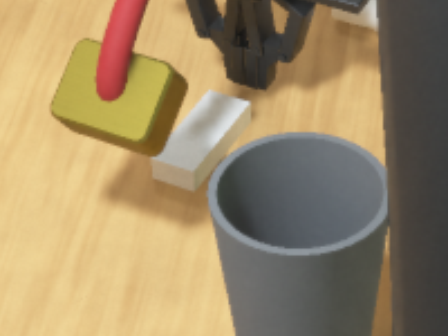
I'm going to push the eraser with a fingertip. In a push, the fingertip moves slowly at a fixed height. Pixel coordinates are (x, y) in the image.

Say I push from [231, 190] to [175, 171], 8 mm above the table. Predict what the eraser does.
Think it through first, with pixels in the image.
In the image, it goes mostly left.
The center of mass is at [202, 139].
The push's line passes below the center of mass.
Pushing left, below the center of mass, turns it clockwise.
Answer: It slides, and turns clockwise by about 35° (seen from above).
